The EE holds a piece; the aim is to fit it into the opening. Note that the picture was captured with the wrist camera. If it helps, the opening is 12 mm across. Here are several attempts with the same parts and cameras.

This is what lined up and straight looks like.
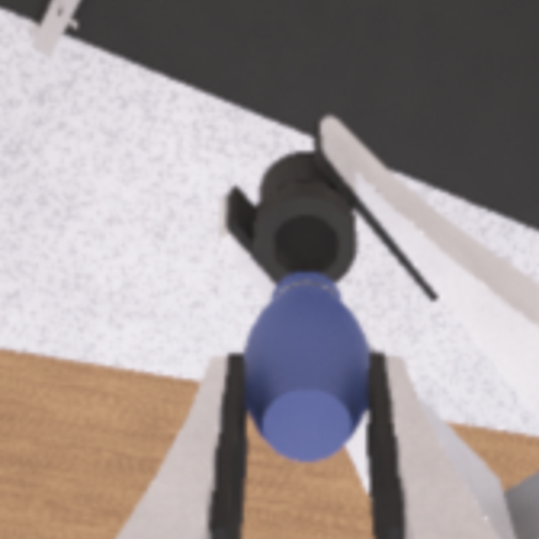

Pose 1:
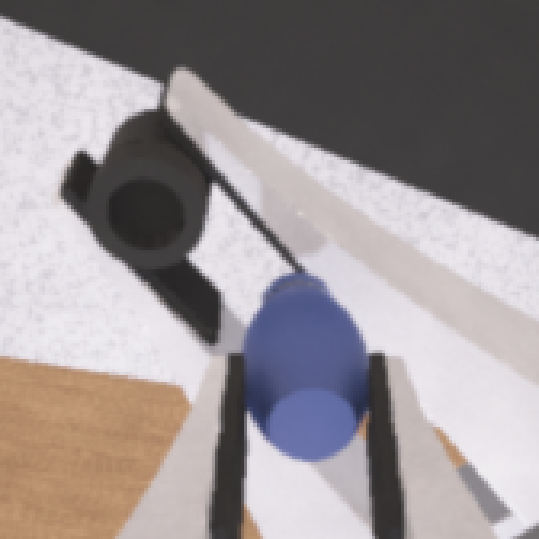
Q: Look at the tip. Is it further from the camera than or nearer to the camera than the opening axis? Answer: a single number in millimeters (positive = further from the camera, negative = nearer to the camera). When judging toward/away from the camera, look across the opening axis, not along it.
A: +11

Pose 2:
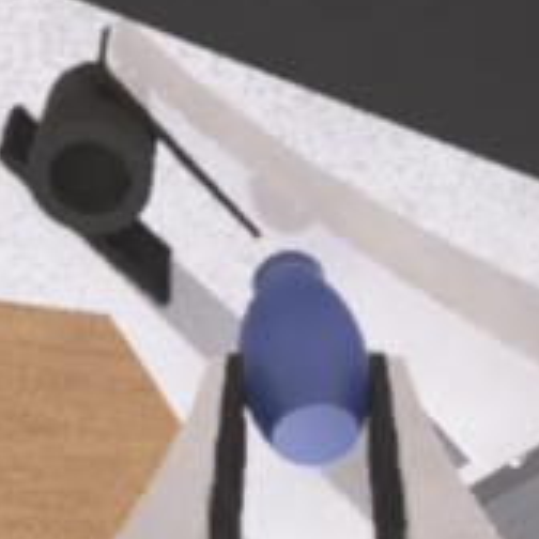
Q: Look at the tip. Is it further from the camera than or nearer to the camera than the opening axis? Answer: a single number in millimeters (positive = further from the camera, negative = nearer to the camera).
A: +15

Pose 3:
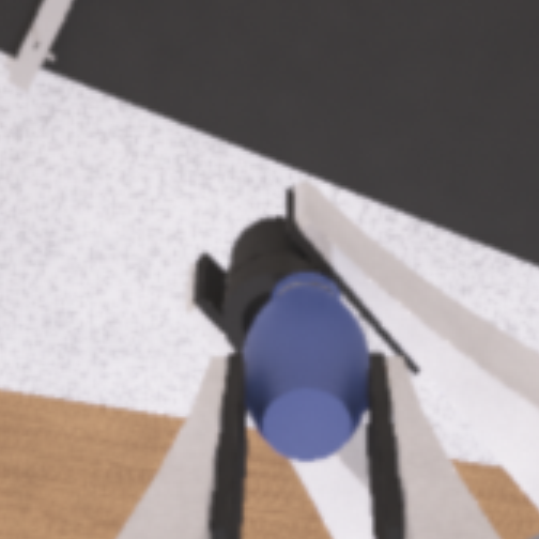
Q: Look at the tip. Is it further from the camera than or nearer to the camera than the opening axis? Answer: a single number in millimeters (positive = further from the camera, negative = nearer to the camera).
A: -5

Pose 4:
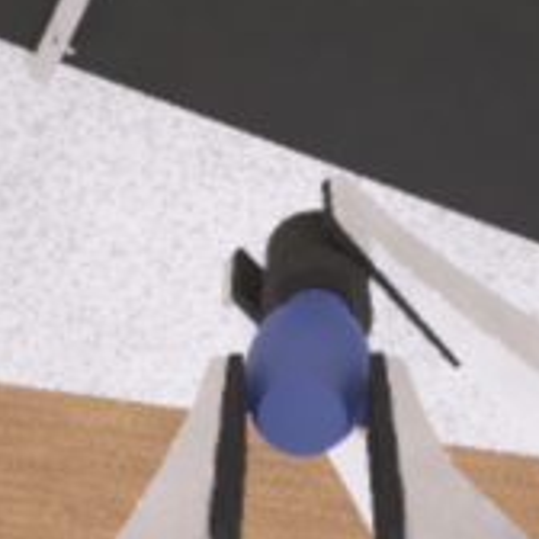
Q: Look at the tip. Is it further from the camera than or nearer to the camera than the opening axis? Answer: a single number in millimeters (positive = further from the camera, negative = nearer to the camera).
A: 0

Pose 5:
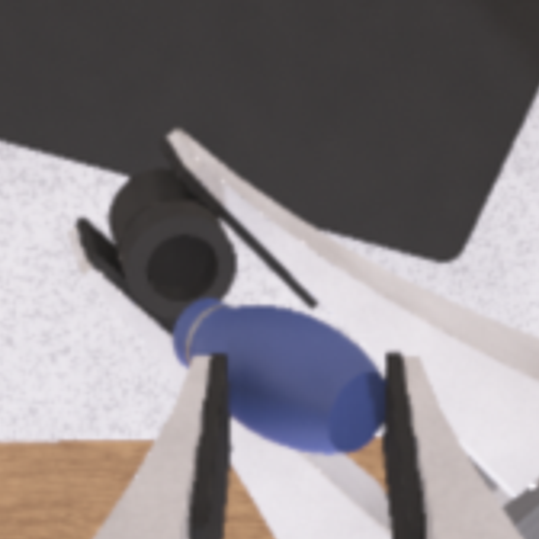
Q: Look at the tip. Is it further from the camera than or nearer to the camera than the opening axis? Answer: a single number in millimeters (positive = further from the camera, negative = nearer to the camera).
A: +5

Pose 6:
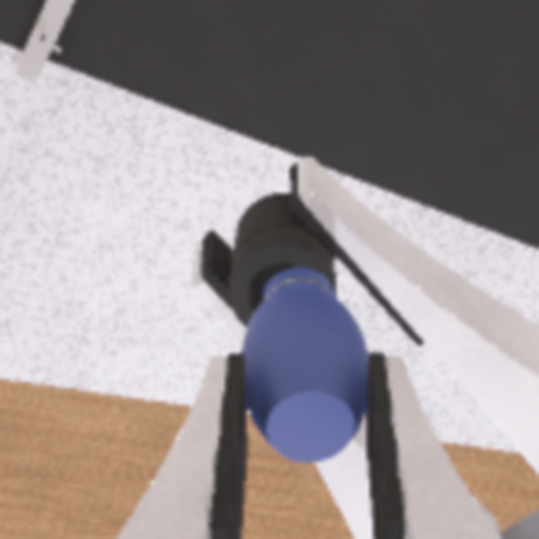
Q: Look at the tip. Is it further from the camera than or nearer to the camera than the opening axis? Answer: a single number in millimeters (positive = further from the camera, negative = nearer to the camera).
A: -4

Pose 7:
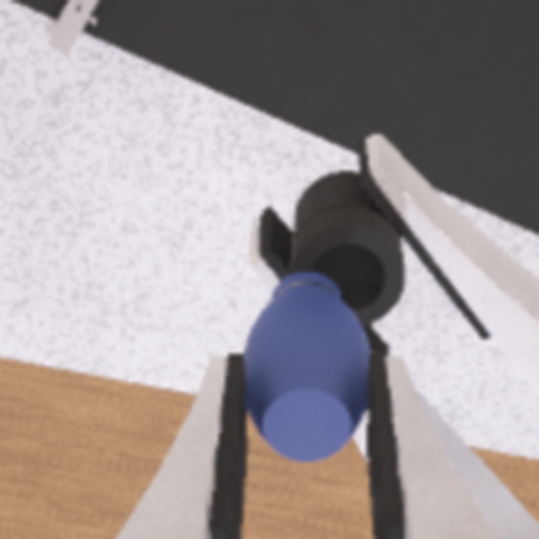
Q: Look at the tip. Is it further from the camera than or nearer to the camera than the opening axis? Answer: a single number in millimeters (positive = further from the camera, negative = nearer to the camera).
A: +4
